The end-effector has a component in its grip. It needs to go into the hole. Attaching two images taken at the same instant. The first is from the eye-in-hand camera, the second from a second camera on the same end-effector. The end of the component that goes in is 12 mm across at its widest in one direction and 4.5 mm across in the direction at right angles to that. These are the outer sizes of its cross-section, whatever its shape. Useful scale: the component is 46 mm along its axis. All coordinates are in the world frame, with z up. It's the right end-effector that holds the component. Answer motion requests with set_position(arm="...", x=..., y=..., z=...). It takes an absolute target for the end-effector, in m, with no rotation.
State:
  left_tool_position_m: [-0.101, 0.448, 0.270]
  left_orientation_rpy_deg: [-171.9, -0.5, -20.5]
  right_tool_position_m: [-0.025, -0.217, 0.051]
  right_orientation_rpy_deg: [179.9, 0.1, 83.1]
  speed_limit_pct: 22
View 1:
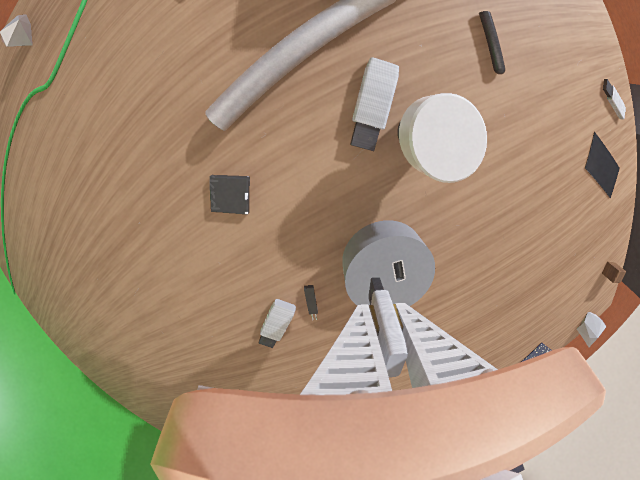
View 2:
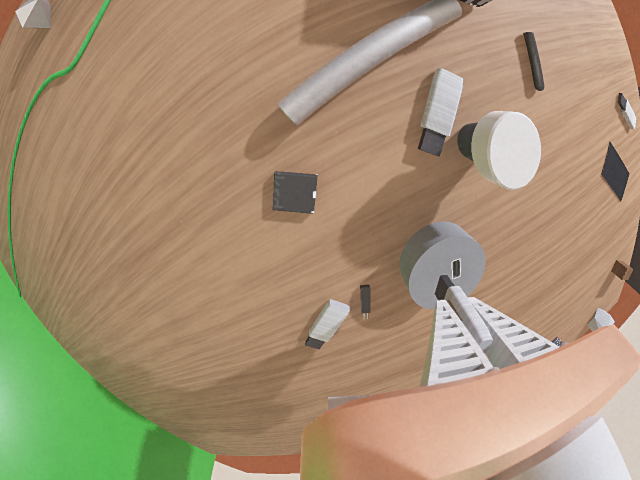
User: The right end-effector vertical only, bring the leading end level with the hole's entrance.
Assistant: set_position(arm="right", x=-0.025, y=-0.217, z=0.038)
